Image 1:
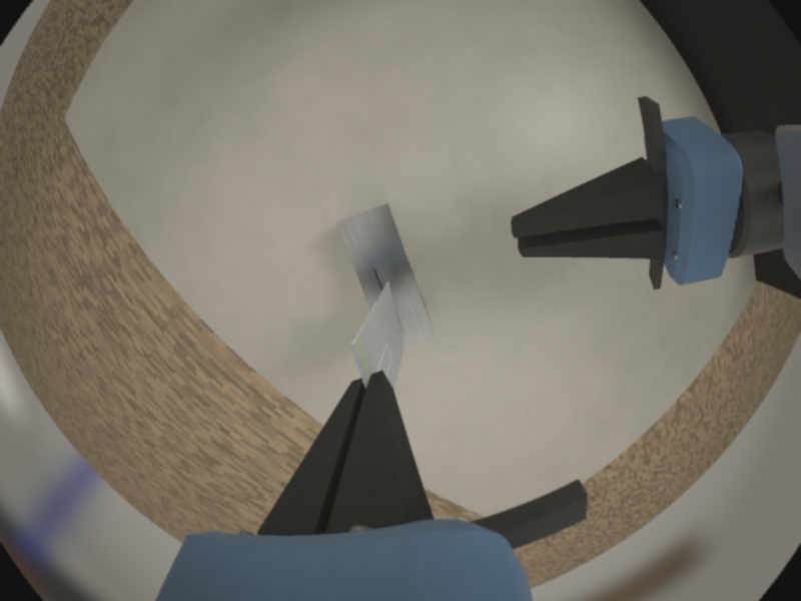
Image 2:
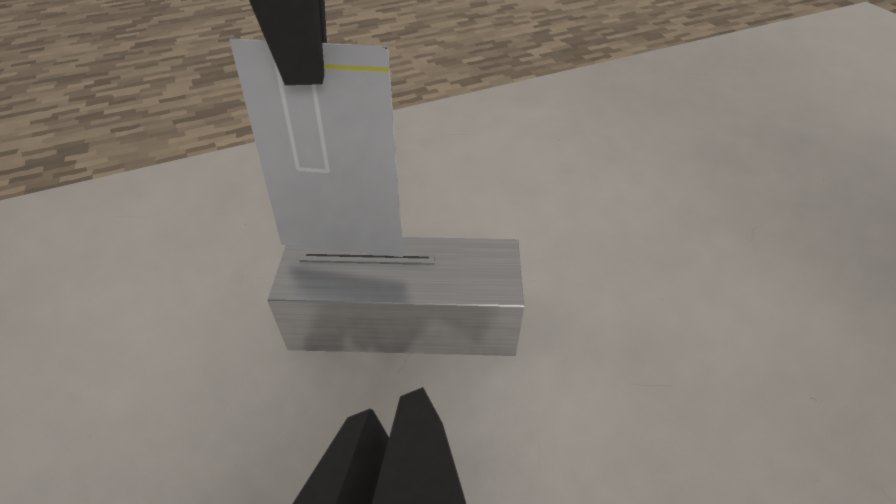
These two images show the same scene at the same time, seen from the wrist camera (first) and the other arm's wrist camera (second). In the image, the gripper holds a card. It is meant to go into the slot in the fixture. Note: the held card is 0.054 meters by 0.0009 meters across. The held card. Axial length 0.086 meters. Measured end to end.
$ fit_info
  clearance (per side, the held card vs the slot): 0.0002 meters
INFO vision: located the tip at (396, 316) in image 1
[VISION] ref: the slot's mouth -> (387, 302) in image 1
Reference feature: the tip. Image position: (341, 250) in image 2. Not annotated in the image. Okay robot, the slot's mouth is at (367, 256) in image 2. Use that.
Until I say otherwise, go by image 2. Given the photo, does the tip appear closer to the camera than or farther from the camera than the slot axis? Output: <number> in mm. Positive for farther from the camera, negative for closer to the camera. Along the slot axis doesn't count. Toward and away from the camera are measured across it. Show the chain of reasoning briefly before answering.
Image 2: tip at (341, 250), slot at (367, 256)
Image 1: tip at (396, 316), slot at (387, 302)
Let g be the gap along the axis, d the offset away from image 2's camera, and s the offset to the right in image 2
s ≈ -10.5 mm
In image 2 it looks 4.2 mm out along the axis: 0.69 g + 0.73 d + 0.02 s = 4.2
In image 1 it looks 7.7 mm across the axis (right is positive): -0.72 d - 0.69 s = 7.7
Solving: g = 7.1 mm, d = -0.6 mm
Answer: -0.6
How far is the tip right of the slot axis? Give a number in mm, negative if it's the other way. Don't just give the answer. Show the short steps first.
Tip at (341, 250), slot at (367, 256)
Gap along the axis ≈ 7.1 mm
Pushed straight in, it lands at (343, 261)
Its miss has a component of 24.2 px left
Scale that way ≈ 2.31 px/mm
Offset = 24.2 / 2.31 = 10.5 mm
Answer: -10.5
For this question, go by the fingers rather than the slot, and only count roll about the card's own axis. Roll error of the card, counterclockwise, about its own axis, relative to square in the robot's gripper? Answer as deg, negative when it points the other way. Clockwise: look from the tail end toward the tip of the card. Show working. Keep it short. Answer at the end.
Across its tip, its midline runs from (284, 244) to (399, 256)
Square in the fingers, that would run from (280, 252) to (401, 248)
So it's rolled about 13° clockwise
Answer: -13
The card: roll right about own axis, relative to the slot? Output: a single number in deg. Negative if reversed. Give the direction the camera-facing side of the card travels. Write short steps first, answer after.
Across its tip, its midline runs from (284, 244) to (399, 256)
Matched to the slot, that would run from (281, 249) to (401, 251)
So it's rolled about 8° left
Answer: -8
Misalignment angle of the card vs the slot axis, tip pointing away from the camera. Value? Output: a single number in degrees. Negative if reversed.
-8
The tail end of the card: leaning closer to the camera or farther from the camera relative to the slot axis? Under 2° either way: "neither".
Farther
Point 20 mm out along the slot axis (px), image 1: (386, 312)
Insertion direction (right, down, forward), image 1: [0.00, -0.30, 0.95]
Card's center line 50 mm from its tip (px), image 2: (323, 143)
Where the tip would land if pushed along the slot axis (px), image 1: (396, 313)
